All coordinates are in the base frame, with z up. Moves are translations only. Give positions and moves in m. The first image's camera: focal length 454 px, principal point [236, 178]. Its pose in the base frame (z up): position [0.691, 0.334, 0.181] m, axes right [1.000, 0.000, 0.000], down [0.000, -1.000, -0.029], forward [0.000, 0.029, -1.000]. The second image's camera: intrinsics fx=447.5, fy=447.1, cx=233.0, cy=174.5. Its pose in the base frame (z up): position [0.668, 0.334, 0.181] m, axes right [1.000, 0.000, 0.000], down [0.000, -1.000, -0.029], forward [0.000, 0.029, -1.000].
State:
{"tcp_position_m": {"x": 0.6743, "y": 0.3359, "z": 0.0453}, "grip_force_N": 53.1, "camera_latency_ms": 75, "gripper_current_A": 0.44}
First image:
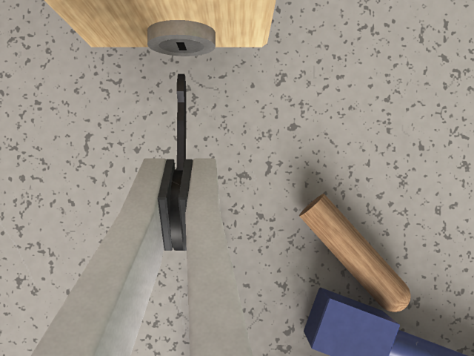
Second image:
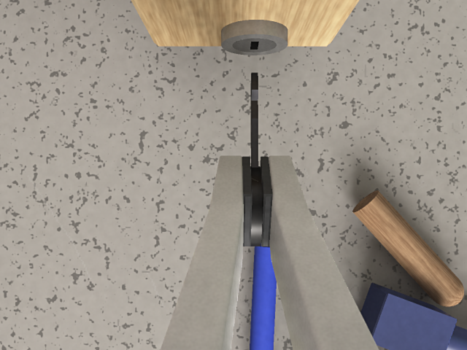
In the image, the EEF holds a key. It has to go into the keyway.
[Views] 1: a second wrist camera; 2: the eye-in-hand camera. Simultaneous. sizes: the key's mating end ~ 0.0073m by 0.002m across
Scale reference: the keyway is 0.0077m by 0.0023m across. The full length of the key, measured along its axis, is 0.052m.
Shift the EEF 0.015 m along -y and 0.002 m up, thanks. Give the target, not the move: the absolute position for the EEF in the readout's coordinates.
{"x": 0.6743, "y": 0.3209, "z": 0.0473}

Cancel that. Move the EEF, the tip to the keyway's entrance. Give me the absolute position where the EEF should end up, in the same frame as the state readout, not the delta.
{"x": 0.6743, "y": 0.3444, "z": 0.0453}
